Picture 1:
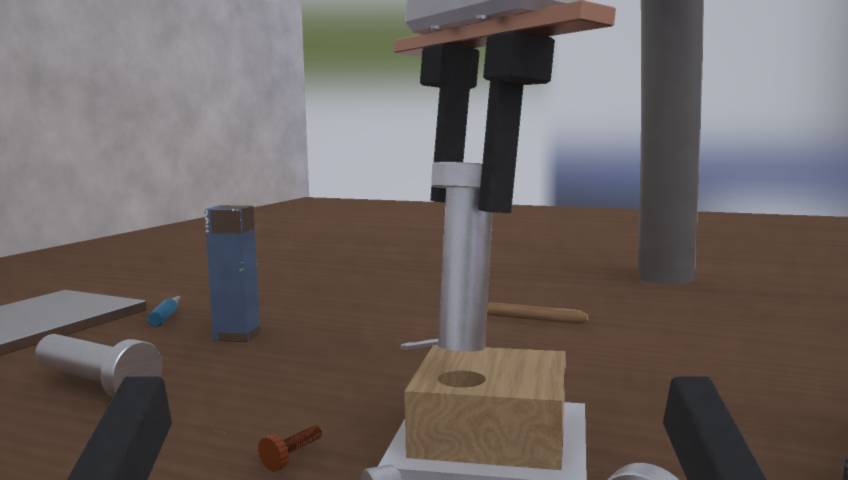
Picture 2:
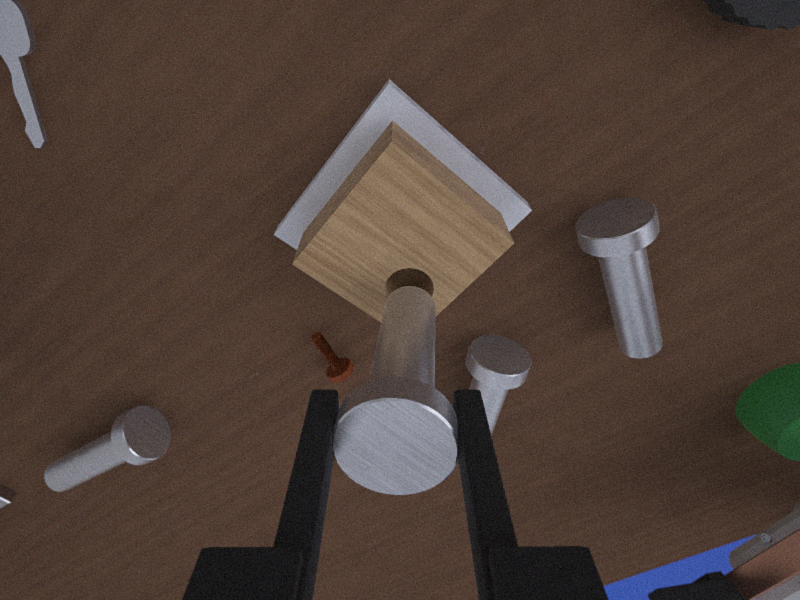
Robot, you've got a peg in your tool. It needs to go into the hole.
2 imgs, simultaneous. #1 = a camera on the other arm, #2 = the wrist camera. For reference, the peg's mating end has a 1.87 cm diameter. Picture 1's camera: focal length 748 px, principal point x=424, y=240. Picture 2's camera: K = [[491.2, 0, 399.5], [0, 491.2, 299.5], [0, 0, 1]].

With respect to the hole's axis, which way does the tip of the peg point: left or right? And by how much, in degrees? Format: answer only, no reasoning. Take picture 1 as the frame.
Left, 3.5 degrees
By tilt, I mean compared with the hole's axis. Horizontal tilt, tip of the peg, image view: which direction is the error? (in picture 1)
Left
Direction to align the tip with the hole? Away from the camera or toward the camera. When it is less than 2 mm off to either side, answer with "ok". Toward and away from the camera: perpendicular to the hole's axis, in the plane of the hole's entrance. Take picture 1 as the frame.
ok
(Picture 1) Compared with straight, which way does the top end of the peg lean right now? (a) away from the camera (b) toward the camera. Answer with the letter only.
a
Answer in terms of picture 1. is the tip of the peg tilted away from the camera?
no
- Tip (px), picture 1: x=461, y=346
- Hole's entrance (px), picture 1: x=461, y=378
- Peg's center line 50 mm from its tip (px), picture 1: x=468, y=220
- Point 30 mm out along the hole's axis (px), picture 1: x=461, y=305
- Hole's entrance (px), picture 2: x=409, y=289
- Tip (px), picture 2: x=410, y=308
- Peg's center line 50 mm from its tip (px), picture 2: x=400, y=393
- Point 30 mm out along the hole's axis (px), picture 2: x=410, y=336
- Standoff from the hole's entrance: 13.3 mm
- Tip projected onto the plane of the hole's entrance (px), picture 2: x=409, y=289
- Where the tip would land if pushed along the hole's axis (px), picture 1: x=461, y=378
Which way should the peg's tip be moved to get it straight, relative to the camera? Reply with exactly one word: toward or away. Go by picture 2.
toward
